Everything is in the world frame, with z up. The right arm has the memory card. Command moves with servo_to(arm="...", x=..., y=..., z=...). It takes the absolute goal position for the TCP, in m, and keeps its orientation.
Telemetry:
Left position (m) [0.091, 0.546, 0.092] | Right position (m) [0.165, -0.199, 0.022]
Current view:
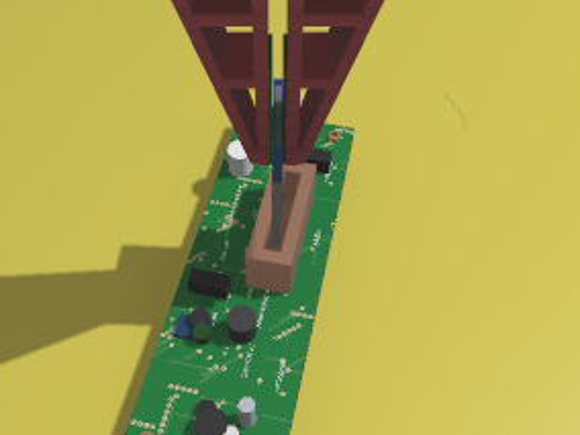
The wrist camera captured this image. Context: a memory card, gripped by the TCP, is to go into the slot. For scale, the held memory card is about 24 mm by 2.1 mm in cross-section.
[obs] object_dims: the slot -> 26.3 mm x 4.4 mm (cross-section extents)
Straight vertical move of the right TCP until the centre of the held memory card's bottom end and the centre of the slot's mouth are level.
servo_to(arm="right", x=0.165, y=-0.199, z=0.013)
